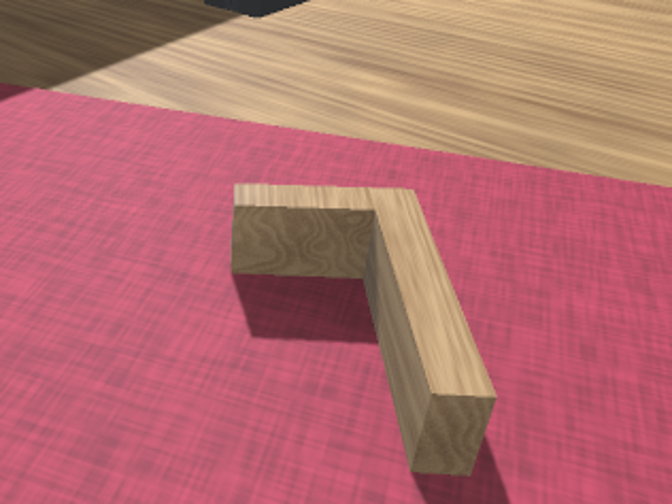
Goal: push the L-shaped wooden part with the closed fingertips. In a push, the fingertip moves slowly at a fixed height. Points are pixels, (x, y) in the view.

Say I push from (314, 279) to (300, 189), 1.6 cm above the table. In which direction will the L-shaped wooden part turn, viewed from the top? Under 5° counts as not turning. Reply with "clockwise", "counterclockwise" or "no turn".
clockwise
